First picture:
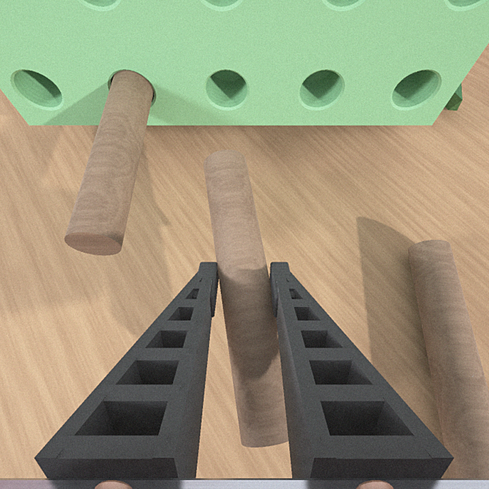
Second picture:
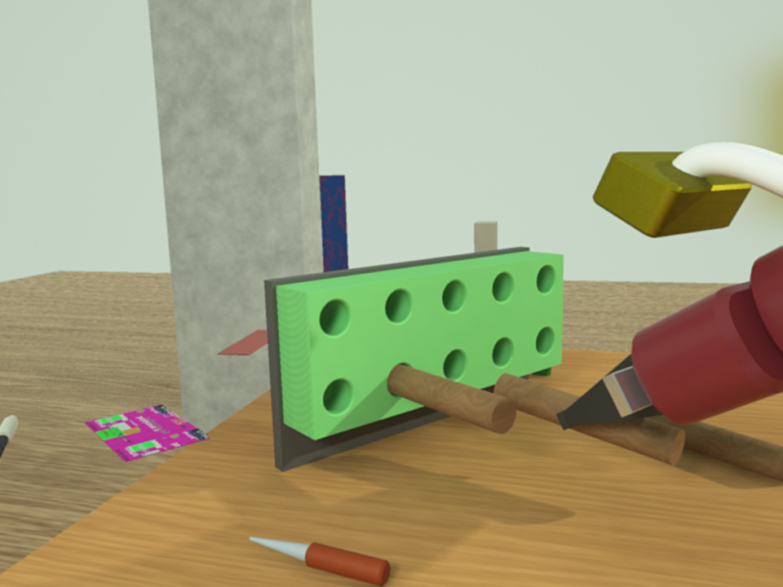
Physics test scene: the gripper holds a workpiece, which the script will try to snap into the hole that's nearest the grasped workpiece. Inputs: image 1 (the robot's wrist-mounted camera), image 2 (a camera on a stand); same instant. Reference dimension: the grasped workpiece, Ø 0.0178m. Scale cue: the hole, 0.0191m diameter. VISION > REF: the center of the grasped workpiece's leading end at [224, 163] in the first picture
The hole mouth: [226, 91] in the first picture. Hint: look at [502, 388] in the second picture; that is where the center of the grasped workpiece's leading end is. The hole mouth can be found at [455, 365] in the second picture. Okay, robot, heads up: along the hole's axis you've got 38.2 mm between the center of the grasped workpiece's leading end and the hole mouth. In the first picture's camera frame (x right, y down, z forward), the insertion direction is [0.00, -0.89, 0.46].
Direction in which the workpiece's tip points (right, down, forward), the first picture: [-0.16, -0.92, 0.36]
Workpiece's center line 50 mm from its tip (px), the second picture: [583, 415]
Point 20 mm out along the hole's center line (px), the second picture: [479, 372]
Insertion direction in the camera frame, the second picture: [-0.62, -0.12, 0.77]
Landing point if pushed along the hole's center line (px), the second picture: [455, 373]
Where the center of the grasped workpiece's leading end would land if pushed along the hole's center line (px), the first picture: [227, 101]
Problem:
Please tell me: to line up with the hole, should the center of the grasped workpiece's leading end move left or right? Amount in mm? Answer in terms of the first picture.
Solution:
Left, 0.4 mm
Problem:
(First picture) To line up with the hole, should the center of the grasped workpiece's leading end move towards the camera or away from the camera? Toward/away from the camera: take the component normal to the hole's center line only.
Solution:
Towards
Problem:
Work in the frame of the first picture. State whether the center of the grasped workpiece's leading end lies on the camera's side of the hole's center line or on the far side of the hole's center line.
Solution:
Far side
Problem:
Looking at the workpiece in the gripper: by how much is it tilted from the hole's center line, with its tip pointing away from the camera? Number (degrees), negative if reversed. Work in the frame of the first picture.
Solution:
-5
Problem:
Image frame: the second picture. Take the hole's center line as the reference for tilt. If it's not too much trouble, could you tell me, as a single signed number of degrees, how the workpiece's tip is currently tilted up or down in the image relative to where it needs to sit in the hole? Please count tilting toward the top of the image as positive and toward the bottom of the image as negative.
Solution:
+2°
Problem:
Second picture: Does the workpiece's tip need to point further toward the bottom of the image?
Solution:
Yes
